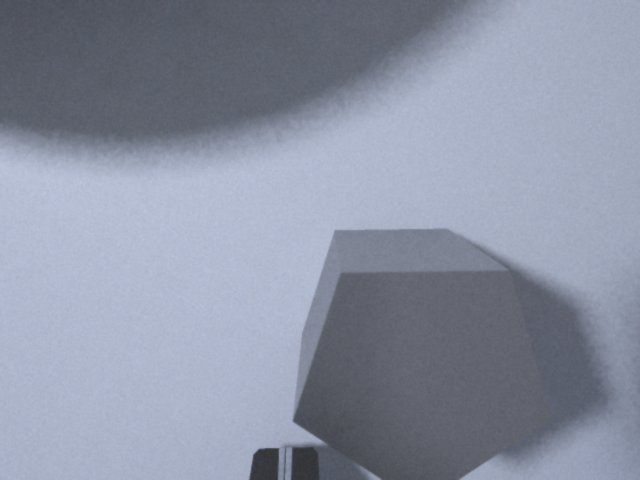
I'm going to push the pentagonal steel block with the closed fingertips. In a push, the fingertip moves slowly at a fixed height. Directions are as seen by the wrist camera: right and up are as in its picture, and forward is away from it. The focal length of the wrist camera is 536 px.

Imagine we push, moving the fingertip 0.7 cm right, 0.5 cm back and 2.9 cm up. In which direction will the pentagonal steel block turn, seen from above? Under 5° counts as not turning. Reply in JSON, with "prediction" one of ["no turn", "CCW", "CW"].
{"prediction": "CW"}
